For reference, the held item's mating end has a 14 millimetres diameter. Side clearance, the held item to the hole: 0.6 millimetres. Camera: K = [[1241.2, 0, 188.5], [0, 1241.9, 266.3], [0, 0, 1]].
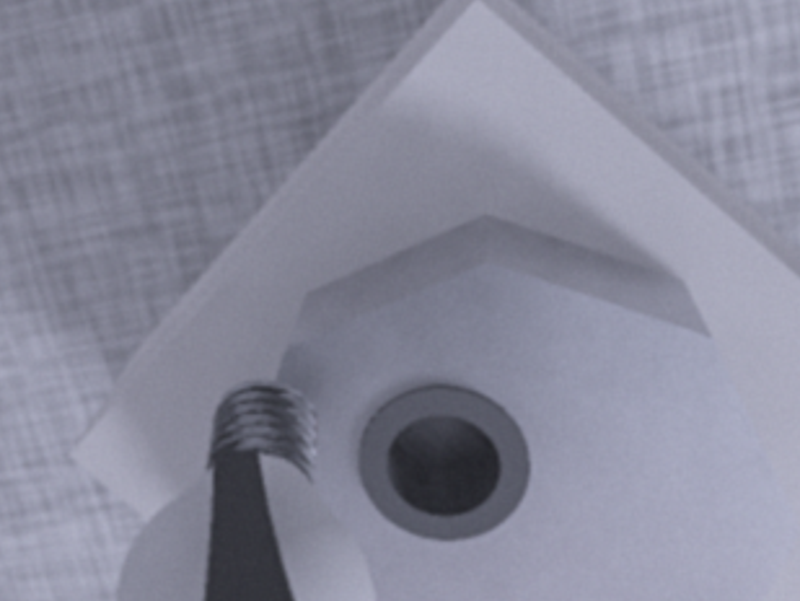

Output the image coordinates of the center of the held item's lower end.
(266, 415)
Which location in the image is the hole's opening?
(443, 466)
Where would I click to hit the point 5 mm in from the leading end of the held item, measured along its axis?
(263, 442)
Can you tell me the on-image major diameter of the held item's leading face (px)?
101 px
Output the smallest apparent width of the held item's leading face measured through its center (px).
72 px
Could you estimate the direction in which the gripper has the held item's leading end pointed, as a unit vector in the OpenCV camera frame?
[0.13, -0.60, 0.79]
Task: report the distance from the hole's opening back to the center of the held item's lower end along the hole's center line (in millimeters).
5 mm
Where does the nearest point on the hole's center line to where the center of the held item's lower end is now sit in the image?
(442, 484)
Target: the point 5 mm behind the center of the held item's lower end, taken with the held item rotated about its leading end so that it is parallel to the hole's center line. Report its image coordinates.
(260, 431)
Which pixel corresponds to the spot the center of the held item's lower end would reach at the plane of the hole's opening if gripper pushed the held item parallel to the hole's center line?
(272, 399)
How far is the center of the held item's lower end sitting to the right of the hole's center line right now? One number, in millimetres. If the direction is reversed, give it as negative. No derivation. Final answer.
-24
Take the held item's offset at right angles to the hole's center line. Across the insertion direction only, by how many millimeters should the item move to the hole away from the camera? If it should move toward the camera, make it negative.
+5 mm
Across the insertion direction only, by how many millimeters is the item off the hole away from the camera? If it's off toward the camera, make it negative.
-5 mm
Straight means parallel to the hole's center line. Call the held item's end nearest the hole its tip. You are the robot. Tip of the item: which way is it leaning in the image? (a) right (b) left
b
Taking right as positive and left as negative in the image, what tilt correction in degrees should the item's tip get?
6°
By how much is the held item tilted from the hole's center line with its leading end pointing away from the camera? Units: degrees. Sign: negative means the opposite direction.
-18
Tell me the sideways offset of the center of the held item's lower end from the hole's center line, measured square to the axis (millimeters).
25 mm
